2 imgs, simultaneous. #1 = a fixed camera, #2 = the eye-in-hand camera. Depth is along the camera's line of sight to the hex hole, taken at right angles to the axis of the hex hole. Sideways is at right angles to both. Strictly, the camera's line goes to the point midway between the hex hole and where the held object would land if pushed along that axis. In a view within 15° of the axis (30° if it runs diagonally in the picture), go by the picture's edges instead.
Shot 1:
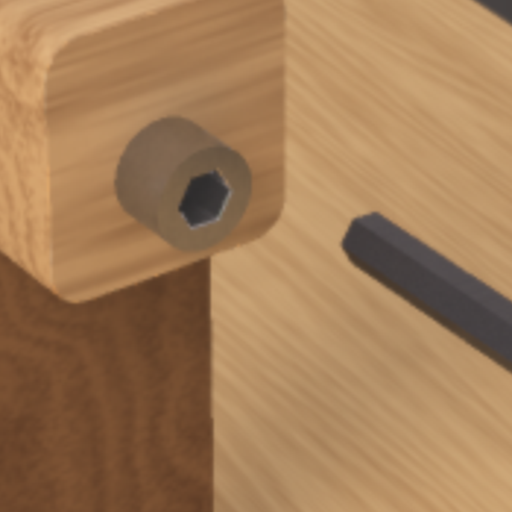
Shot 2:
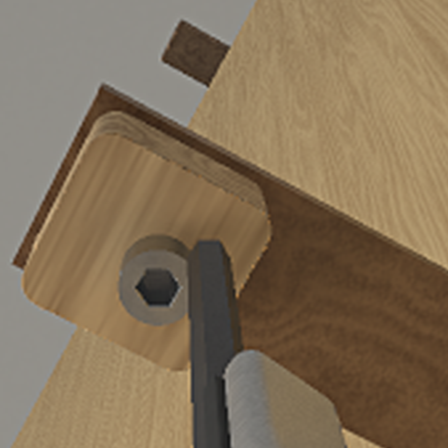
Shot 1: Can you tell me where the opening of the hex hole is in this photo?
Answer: [205, 199]
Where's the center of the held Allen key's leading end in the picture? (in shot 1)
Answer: [361, 235]
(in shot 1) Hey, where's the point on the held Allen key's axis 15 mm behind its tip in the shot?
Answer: [444, 292]
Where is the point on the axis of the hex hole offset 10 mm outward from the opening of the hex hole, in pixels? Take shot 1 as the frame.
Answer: [256, 235]
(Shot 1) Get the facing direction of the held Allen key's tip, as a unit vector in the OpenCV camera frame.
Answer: [-0.53, -0.35, 0.78]
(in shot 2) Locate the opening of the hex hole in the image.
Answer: [158, 288]
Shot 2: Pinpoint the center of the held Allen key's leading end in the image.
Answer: [208, 257]
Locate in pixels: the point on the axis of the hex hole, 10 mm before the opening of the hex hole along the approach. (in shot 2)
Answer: [157, 309]
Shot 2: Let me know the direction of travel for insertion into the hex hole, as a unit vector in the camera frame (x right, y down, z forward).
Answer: [-0.03, -0.39, 0.92]
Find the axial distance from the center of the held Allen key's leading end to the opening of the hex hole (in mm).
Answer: 13
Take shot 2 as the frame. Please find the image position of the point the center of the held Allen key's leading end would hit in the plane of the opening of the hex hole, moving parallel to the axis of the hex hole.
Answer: [206, 232]
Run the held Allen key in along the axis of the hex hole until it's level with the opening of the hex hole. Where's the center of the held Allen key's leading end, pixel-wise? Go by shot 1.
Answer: [291, 188]
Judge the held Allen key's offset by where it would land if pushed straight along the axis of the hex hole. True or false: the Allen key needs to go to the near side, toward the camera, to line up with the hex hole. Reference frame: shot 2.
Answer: False
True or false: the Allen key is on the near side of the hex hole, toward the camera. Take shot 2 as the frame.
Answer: True
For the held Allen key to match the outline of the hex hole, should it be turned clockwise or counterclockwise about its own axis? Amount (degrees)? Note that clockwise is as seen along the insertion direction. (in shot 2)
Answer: 2 degrees counterclockwise
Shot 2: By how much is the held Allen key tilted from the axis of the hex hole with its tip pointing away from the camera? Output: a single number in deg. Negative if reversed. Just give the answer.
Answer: 0
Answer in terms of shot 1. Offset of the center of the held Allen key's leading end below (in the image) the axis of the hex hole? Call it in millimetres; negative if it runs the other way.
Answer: -7
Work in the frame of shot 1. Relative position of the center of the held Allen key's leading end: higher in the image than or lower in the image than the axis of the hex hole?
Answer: higher
